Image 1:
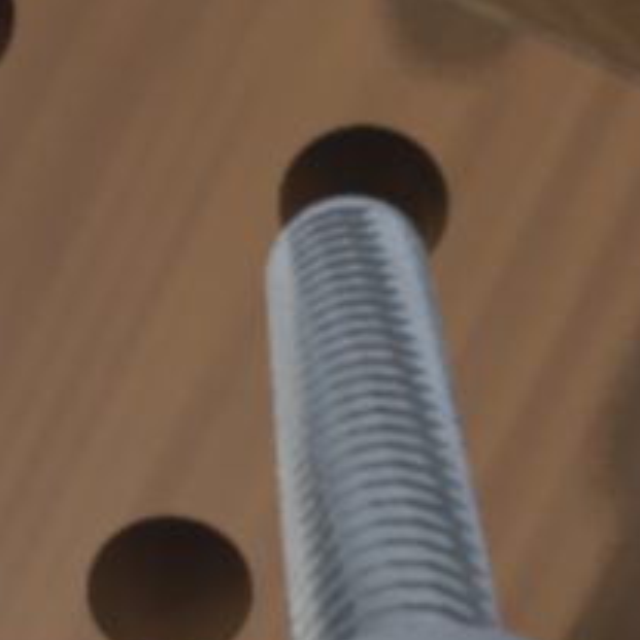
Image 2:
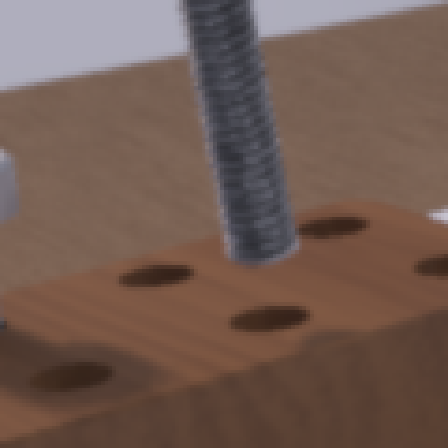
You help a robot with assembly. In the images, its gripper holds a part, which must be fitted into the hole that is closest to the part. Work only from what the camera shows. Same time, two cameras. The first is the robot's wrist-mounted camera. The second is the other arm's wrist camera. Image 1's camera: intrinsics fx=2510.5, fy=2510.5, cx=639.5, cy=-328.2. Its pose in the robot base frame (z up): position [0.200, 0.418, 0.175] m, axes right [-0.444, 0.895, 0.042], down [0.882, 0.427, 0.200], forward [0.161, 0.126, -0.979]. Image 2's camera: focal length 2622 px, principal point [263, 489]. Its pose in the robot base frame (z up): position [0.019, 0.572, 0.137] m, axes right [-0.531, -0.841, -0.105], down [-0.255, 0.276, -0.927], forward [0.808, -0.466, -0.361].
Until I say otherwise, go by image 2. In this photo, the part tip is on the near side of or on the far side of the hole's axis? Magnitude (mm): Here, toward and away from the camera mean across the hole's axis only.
0.3 mm to the far side
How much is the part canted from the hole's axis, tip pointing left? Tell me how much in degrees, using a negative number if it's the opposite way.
-4.5
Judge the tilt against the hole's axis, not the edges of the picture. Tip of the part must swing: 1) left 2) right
1
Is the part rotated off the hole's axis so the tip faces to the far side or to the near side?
far side
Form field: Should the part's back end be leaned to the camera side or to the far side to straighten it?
The back end should be leaned 5.8° to the far side.
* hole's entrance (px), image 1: [363, 204]
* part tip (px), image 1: [347, 267]
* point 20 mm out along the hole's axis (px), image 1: [334, 388]
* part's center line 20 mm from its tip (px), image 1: [375, 476]
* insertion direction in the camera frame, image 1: [-0.04, -0.20, 0.98]
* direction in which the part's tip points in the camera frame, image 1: [-0.17, -0.21, 0.96]
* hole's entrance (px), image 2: [269, 318]
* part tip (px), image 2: [263, 252]
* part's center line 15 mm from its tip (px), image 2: [238, 121]
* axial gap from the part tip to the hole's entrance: 7.4 mm
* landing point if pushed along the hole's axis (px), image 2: [270, 317]
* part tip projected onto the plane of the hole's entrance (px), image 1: [357, 206]
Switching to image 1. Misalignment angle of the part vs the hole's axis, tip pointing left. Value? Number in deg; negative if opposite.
7.3
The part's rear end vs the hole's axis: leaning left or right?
right
